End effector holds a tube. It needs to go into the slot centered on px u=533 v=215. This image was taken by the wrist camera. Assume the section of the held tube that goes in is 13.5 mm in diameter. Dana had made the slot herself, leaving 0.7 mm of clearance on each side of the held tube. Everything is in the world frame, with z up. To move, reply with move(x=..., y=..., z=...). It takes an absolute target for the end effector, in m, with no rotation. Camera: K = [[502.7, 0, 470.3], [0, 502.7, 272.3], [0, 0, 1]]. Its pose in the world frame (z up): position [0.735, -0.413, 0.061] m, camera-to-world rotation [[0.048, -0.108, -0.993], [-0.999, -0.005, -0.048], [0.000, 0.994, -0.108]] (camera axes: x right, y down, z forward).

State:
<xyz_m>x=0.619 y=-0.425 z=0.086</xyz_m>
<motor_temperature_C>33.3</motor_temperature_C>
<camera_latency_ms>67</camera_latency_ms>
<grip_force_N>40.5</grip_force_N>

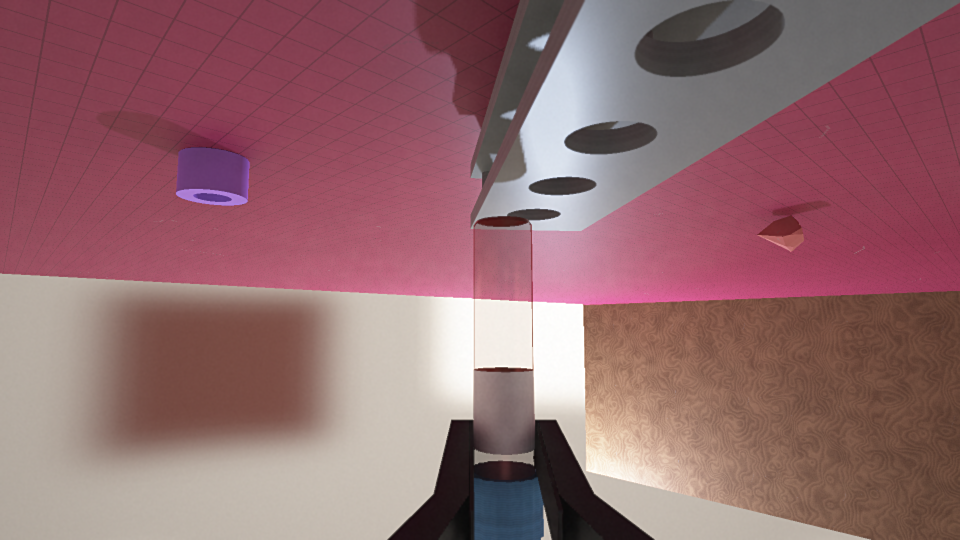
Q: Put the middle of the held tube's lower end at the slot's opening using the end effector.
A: move(x=0.596, y=-0.436, z=0.079)

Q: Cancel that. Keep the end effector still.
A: move(x=0.619, y=-0.425, z=0.086)
